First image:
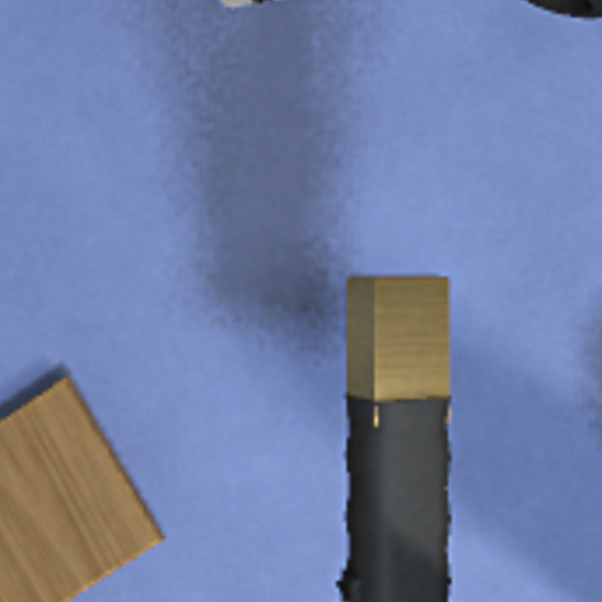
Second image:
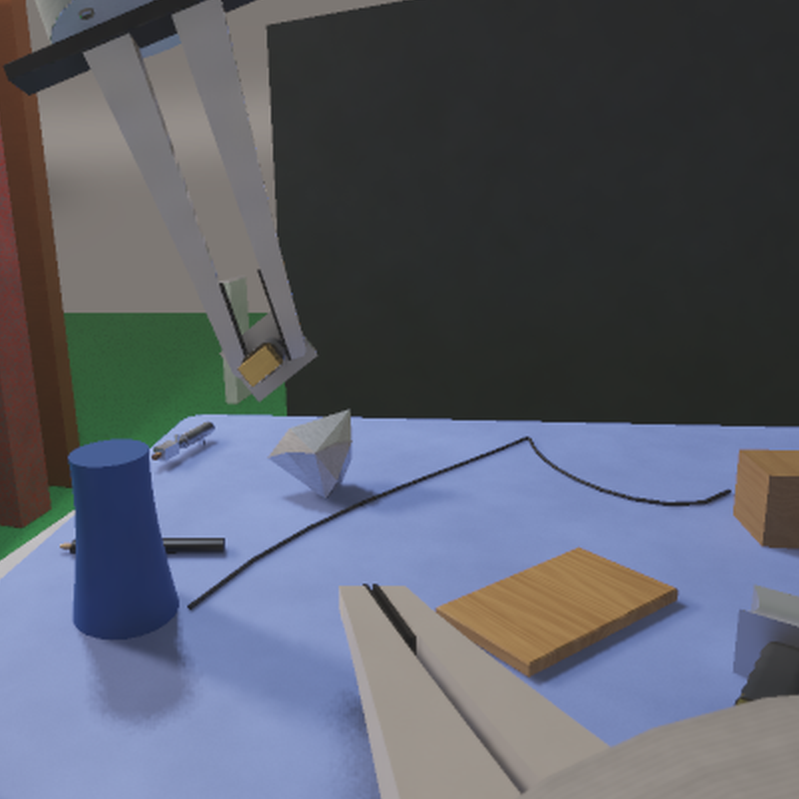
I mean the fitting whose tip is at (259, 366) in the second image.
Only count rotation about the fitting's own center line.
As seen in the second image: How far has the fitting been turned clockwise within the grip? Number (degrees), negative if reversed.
-20
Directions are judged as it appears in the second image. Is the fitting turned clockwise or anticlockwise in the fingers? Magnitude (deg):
20° anticlockwise
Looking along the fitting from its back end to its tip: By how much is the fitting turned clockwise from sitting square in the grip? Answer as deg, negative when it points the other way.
+20
